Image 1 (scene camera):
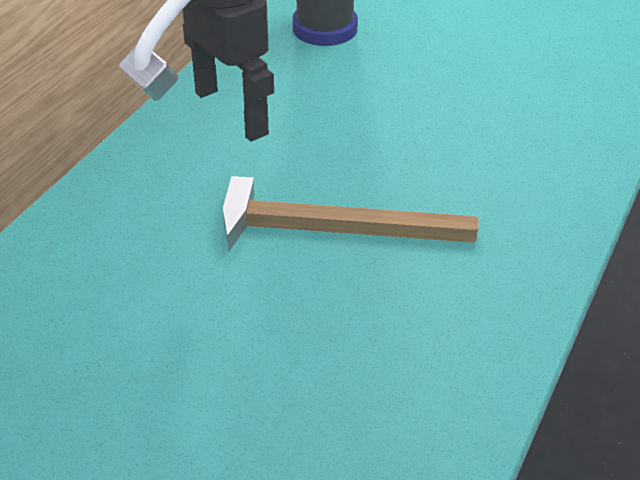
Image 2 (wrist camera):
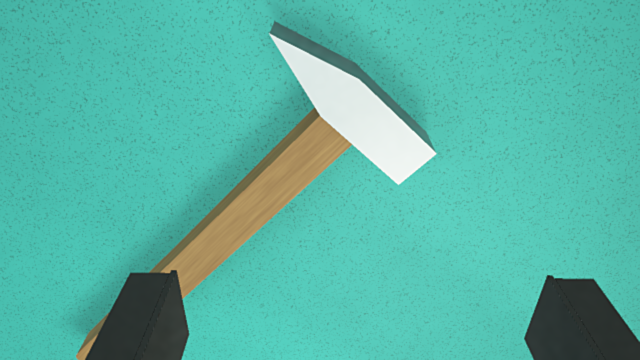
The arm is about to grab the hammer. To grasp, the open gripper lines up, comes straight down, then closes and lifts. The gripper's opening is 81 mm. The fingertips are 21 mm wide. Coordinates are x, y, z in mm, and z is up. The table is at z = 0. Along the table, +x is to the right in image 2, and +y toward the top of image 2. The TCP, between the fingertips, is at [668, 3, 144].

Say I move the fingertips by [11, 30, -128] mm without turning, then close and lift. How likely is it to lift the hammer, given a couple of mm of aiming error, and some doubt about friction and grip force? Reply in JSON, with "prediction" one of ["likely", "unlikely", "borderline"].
{"prediction": "borderline"}

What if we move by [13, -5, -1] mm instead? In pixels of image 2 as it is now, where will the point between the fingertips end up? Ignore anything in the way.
[414, 317]
